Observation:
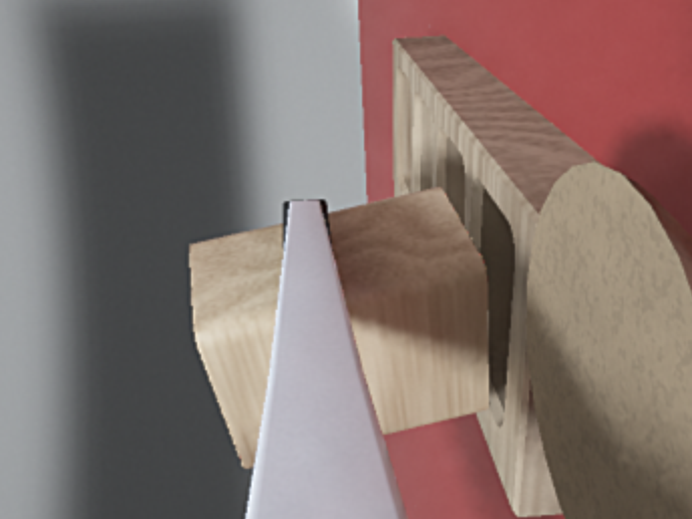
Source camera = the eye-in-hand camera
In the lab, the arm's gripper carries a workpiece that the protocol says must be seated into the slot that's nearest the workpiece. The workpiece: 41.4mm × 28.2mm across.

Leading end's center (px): x=464, y=299
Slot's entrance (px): x=486, y=300
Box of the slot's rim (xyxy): [467, 181, 513, 425]
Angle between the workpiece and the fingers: 83 deg
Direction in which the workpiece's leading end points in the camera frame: [0.97, -0.23, 0.04]
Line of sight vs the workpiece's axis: 78 deg
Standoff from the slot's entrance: 6 mm
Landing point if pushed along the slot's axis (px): x=490, y=297
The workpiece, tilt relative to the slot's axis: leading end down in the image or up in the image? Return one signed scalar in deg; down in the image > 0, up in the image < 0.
-10
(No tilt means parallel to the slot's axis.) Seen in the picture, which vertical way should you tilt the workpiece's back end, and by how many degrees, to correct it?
Up, 10°
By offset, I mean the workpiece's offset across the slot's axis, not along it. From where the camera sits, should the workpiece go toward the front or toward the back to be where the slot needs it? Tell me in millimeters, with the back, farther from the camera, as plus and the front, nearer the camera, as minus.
+4 mm
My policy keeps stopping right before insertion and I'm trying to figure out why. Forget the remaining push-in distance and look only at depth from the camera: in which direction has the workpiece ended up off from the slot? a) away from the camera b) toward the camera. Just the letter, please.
b
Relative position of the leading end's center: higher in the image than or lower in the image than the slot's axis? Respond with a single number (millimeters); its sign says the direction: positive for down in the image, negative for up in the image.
0
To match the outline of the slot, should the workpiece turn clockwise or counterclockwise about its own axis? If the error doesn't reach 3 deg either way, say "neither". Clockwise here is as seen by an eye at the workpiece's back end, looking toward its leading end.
Counterclockwise
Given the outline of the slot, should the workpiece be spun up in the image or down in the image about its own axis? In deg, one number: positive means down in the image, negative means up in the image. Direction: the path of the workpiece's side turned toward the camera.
-13
